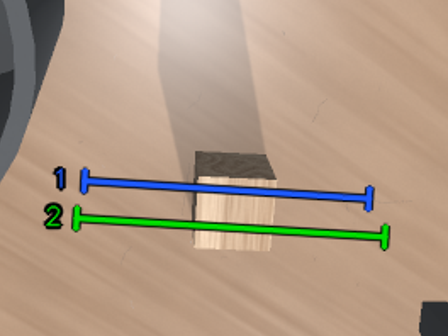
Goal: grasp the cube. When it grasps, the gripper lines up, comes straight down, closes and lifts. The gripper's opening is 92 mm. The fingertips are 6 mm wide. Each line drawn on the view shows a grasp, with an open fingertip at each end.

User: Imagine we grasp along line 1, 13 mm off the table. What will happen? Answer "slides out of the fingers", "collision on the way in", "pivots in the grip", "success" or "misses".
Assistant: success
